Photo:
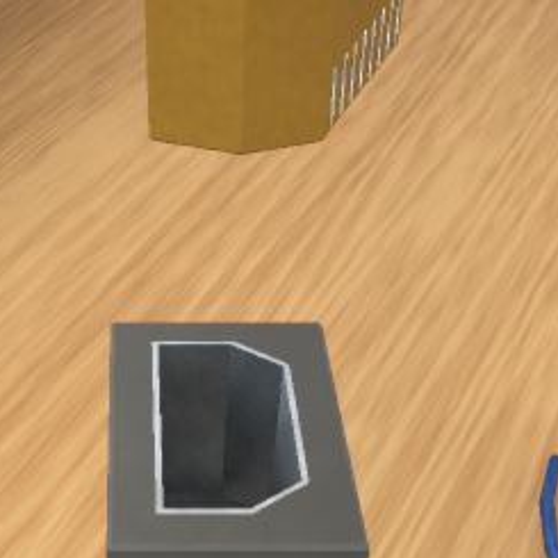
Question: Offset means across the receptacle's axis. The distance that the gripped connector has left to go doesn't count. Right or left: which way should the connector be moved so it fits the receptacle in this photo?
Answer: left

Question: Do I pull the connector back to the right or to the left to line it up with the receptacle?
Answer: left

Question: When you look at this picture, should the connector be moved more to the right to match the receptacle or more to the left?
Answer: left

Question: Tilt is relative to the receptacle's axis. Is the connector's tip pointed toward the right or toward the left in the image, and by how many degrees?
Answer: Toward the right, 2°

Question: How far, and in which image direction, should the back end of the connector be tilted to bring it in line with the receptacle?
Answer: 2° to the right

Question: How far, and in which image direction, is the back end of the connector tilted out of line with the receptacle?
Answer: 2° to the left

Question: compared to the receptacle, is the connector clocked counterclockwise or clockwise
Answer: clockwise

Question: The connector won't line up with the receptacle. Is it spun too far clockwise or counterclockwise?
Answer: It's spun 25° too far clockwise.

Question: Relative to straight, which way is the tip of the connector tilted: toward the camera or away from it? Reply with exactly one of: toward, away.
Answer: away

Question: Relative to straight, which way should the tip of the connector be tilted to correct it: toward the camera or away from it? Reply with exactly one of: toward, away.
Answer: toward

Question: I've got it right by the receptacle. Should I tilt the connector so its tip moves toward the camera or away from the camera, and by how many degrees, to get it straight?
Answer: Tip toward the camera, 2°

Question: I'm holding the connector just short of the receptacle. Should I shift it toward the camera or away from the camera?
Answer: I should shift it toward the camera.

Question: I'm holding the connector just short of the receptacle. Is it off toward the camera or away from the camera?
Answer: It's off away from the camera.

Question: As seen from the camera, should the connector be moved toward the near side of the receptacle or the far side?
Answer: near
